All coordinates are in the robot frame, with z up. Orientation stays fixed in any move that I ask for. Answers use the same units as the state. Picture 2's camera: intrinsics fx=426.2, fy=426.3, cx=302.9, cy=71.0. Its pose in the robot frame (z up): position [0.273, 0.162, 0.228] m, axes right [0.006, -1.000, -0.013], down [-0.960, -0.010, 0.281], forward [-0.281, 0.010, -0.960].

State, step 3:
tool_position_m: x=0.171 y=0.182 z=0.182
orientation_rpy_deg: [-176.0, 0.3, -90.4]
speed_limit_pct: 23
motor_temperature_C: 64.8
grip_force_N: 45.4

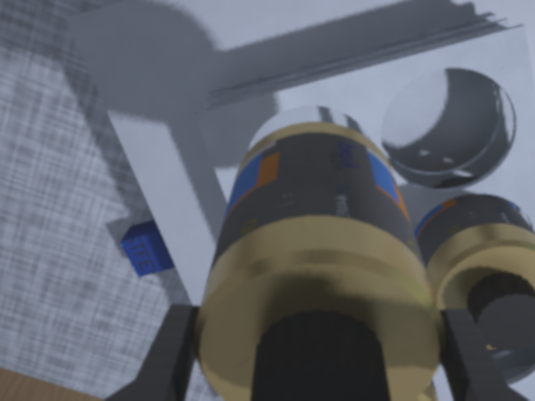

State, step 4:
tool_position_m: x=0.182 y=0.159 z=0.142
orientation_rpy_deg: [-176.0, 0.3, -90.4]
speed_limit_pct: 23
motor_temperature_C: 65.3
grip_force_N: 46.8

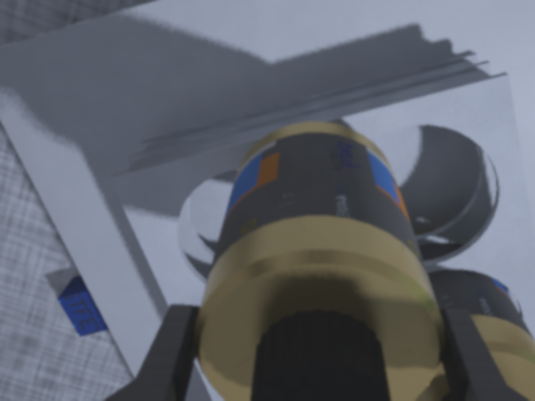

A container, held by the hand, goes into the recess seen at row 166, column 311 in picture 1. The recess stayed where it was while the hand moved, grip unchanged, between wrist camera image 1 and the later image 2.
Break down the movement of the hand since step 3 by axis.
x=0.011 y=-0.023 z=-0.040
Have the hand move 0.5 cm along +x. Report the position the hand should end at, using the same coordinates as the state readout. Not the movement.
x=0.187 y=0.159 z=0.142
